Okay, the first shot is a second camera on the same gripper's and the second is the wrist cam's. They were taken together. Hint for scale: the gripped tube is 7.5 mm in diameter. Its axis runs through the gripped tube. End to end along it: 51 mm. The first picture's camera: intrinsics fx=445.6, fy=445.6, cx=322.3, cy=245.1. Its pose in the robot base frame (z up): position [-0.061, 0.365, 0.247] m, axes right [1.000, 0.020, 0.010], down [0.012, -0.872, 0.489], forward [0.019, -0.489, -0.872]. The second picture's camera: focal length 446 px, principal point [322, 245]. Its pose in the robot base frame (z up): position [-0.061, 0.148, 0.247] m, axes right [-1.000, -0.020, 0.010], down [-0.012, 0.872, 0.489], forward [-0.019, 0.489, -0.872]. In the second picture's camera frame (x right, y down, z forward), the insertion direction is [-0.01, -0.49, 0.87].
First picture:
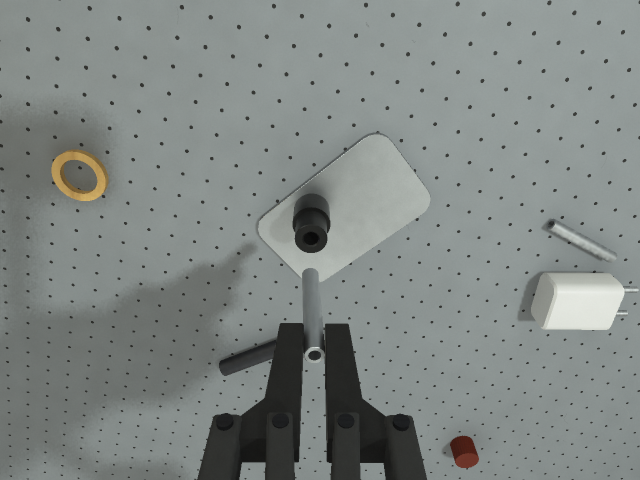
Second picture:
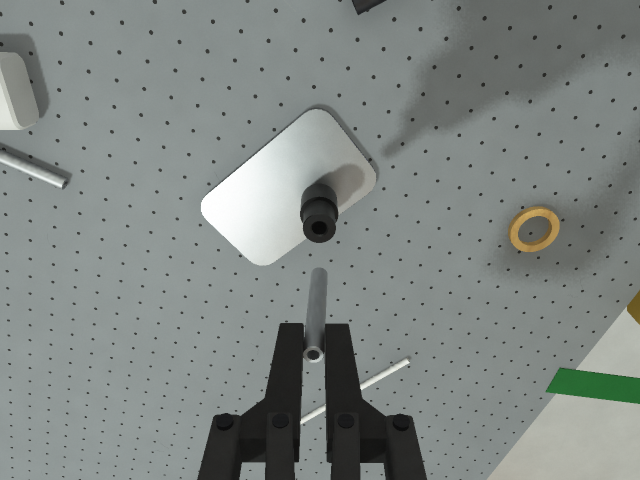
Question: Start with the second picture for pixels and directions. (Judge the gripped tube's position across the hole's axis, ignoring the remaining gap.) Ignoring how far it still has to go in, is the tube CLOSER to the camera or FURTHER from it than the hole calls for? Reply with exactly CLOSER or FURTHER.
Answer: FURTHER
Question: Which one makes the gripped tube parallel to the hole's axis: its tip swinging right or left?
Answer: left
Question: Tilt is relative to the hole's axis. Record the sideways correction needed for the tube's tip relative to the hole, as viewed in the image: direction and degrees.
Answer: Left, 2.5°
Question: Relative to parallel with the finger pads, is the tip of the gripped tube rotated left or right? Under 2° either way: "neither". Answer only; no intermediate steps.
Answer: right
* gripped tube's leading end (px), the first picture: [310, 275]
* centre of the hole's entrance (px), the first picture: [311, 239]
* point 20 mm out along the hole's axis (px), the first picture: [310, 259]
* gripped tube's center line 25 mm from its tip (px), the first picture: [312, 309]
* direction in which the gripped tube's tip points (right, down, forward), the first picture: [-0.05, -0.49, 0.87]
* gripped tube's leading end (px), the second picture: [319, 274]
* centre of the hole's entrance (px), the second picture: [319, 228]
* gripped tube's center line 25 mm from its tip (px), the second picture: [316, 309]
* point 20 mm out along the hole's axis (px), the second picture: [319, 247]
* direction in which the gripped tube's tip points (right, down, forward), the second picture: [0.03, -0.49, 0.87]
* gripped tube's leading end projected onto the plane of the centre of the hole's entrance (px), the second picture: [319, 233]
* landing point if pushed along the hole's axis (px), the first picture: [311, 234]
